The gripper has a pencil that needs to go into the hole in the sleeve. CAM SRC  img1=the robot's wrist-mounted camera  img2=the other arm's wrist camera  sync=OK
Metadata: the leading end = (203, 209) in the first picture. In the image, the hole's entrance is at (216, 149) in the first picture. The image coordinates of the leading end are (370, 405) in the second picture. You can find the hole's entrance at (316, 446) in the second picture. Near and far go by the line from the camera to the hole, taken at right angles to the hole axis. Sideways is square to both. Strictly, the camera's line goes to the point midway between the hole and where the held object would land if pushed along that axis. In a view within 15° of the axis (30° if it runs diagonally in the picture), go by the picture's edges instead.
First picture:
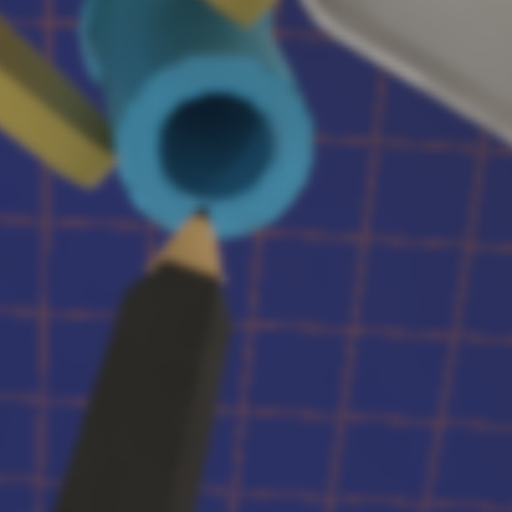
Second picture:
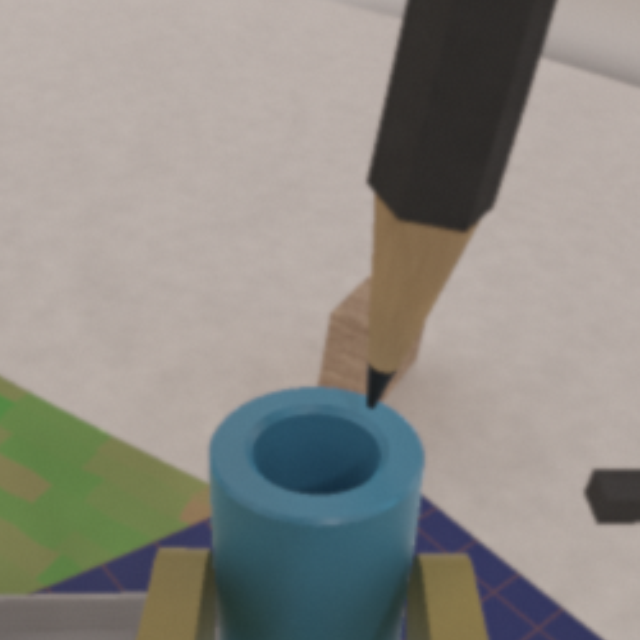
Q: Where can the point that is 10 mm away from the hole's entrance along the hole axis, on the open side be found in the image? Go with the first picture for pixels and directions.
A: (229, 189)
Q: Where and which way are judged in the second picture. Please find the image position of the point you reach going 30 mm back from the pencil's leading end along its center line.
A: (456, 99)
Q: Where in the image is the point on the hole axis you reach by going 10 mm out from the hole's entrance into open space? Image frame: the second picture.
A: (320, 351)
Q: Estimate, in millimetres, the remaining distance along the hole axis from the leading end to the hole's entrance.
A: 3.0 mm
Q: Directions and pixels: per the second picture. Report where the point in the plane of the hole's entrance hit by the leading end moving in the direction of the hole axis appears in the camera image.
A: (368, 432)
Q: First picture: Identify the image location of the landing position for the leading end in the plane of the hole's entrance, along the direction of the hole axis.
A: (199, 196)
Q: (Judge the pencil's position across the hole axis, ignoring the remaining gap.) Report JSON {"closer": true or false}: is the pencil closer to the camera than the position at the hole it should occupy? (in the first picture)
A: {"closer": false}
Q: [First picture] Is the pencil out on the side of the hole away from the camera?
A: Yes
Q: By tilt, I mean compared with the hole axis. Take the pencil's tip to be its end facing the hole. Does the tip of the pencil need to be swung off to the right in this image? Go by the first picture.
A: No.
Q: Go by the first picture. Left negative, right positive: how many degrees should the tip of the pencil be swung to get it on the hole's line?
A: -11°
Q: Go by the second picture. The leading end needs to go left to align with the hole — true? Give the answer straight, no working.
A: yes
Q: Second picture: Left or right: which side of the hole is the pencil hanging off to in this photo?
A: right
